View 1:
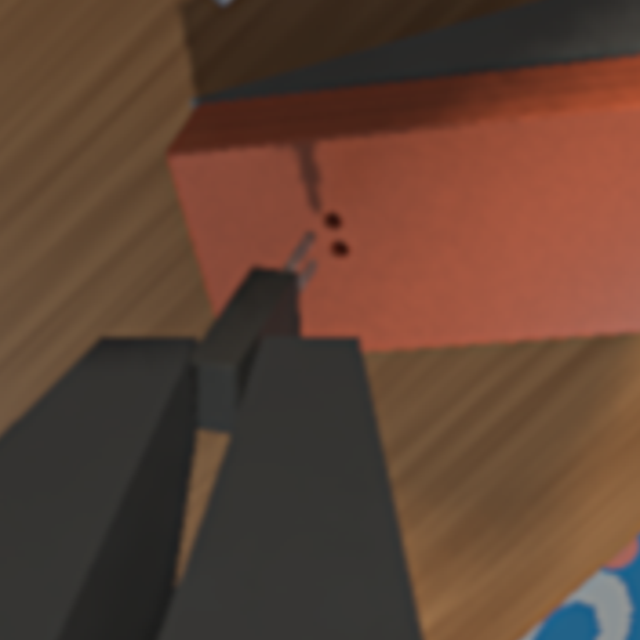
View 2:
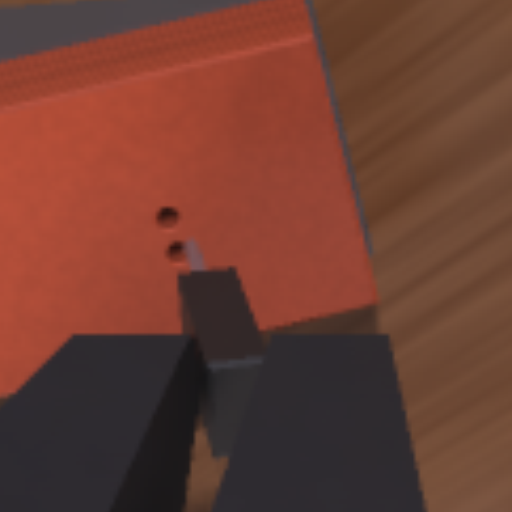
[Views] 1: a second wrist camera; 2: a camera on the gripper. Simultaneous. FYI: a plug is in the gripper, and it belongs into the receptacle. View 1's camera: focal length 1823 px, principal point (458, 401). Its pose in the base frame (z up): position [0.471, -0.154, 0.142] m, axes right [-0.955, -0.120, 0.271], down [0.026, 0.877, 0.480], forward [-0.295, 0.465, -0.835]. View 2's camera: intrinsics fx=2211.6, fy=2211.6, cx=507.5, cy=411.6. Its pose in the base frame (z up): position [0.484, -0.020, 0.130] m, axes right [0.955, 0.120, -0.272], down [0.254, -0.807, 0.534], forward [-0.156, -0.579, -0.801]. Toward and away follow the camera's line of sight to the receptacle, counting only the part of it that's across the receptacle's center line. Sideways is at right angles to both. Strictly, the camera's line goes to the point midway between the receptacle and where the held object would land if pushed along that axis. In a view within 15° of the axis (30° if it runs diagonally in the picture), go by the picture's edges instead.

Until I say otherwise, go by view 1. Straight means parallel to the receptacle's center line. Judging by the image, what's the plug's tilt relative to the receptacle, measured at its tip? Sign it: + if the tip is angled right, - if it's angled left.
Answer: 5°
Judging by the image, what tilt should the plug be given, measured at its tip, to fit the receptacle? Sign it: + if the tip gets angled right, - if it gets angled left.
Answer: -5°
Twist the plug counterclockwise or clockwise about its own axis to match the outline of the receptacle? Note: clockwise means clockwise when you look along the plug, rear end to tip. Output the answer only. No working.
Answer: counterclockwise
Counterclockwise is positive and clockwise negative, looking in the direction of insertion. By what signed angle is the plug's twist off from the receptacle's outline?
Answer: -10°
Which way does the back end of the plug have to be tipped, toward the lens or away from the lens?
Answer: Toward the lens
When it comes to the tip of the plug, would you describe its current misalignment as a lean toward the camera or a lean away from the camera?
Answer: Toward
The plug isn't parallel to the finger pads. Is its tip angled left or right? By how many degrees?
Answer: 15° right
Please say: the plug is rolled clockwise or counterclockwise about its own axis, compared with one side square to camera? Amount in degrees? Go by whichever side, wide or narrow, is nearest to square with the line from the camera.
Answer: 31° counterclockwise
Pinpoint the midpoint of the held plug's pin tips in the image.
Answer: (311, 250)
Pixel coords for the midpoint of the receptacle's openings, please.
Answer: (335, 235)
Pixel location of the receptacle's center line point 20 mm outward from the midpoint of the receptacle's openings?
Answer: (273, 374)
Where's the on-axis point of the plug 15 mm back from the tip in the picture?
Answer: (243, 355)
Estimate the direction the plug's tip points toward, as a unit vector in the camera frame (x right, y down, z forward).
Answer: [0.26, -0.56, 0.78]
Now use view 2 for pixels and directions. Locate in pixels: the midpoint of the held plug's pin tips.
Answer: (192, 264)
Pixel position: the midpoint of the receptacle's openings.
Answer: (173, 236)
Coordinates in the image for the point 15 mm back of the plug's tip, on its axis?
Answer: (226, 366)
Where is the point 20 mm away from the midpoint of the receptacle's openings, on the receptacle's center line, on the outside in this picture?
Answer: (184, 378)
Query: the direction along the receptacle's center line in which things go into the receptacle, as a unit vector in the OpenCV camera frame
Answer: [-0.16, -0.48, 0.86]
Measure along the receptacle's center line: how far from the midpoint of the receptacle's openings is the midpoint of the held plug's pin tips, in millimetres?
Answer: 3.5 mm
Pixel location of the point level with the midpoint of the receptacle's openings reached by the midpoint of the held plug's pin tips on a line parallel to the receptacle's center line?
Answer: (190, 242)
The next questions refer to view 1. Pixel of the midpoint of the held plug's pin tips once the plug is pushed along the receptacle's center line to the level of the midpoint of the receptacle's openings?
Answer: (321, 228)
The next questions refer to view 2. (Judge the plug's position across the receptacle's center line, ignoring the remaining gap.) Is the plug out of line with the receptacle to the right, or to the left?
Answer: right
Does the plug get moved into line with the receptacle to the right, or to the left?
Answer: left
